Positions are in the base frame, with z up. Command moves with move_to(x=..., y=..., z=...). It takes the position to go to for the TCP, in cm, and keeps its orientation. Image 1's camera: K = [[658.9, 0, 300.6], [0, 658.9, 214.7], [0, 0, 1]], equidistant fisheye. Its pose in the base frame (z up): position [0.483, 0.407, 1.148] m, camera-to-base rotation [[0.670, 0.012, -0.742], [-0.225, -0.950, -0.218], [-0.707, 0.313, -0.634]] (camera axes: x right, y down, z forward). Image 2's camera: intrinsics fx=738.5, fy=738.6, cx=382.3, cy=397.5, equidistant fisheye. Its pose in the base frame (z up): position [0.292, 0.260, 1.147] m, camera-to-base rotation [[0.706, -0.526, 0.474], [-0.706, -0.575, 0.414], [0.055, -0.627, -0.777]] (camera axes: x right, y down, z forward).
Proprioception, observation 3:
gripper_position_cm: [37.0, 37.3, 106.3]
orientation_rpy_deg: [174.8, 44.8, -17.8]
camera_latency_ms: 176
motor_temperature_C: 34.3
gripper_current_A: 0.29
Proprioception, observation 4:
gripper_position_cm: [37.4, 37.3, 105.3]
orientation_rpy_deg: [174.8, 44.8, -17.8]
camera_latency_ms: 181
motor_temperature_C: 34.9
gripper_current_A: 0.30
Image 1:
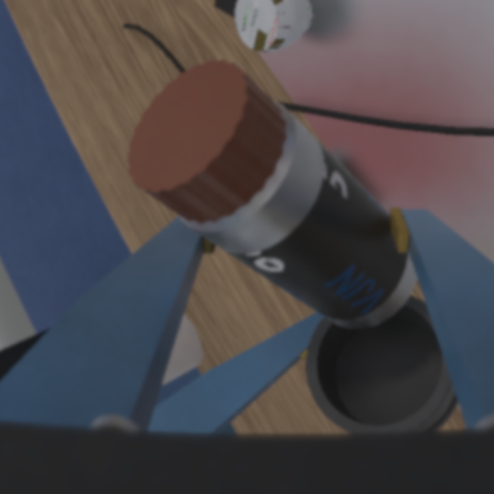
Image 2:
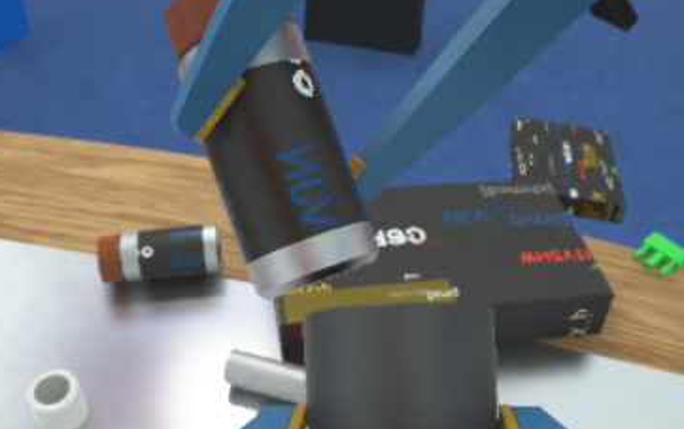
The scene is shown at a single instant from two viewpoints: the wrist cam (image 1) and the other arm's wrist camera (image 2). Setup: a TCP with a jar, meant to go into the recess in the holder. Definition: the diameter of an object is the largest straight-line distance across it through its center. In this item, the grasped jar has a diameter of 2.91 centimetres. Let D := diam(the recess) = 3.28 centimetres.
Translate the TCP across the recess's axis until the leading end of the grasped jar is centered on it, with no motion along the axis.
move_to(x=38.0, y=35.7, z=106.4)
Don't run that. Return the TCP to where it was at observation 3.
move_to(x=37.0, y=37.3, z=106.3)
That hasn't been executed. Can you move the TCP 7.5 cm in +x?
move_to(x=44.9, y=37.3, z=105.3)
